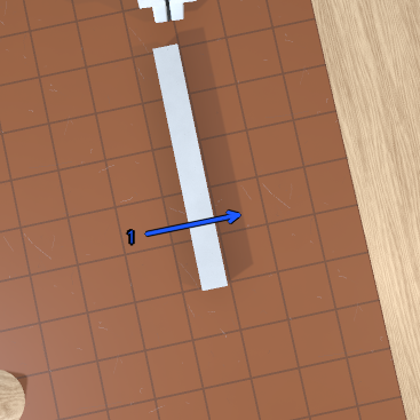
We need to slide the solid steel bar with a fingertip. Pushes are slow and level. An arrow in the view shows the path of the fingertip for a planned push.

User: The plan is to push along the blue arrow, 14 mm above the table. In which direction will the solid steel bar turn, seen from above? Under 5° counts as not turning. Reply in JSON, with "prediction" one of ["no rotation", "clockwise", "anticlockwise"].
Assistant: {"prediction": "anticlockwise"}
